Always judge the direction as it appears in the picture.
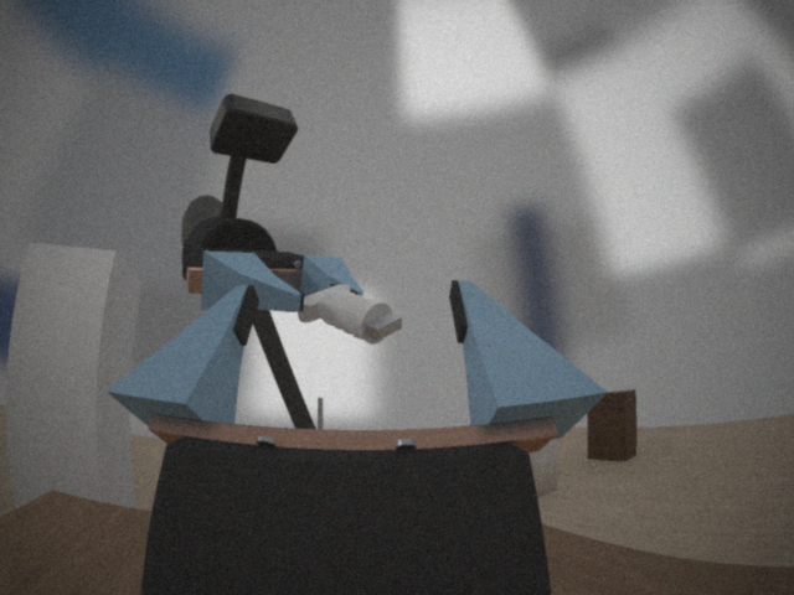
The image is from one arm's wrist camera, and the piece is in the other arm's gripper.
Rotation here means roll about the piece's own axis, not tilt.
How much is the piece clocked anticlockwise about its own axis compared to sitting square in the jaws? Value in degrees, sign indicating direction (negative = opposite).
16
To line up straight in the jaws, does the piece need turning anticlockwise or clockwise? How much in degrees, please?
Clockwise, 16°
